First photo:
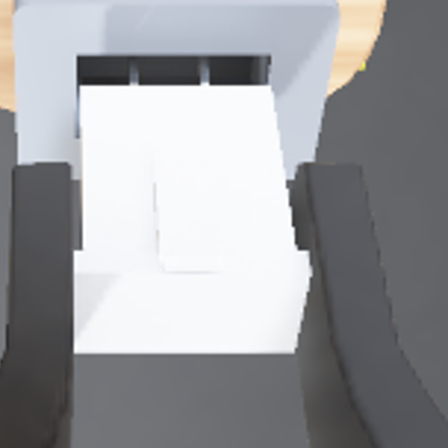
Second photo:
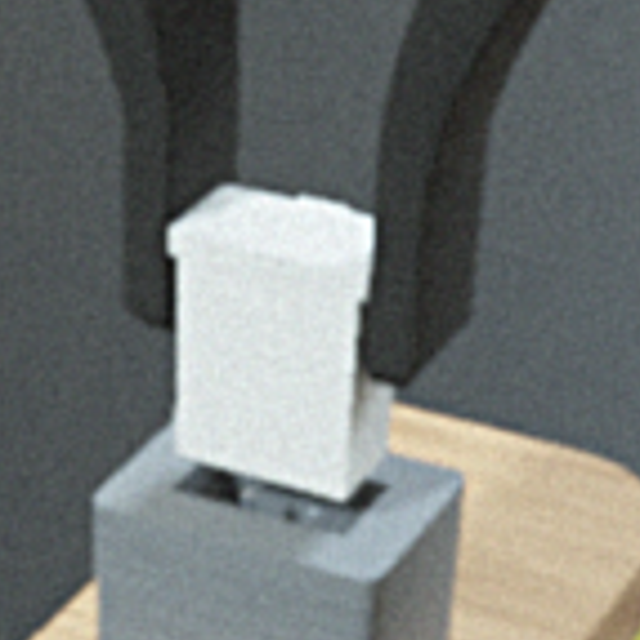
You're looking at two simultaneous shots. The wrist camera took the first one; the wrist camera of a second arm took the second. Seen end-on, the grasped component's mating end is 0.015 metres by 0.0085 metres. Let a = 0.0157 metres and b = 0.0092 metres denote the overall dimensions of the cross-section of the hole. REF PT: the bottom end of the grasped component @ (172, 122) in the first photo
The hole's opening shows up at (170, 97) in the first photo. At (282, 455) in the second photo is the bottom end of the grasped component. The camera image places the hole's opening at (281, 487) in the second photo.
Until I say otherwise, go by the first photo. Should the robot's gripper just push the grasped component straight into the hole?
Yes. It's lined up and straight, so guide it straight in.

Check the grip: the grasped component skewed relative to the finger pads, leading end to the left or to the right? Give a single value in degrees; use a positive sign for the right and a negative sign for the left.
0

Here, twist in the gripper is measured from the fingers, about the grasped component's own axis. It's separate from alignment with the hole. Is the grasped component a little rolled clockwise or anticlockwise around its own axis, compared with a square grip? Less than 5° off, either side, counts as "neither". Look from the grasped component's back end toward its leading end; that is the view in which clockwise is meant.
neither
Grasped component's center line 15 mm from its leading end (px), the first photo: (183, 260)
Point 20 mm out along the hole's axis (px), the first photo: (185, 281)
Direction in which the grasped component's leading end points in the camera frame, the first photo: [0.00, -0.75, 0.66]
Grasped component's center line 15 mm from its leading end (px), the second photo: (290, 288)
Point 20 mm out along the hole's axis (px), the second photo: (291, 265)
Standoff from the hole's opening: 0.30 cm
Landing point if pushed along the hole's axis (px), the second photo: (281, 487)
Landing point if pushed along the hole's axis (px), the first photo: (170, 97)
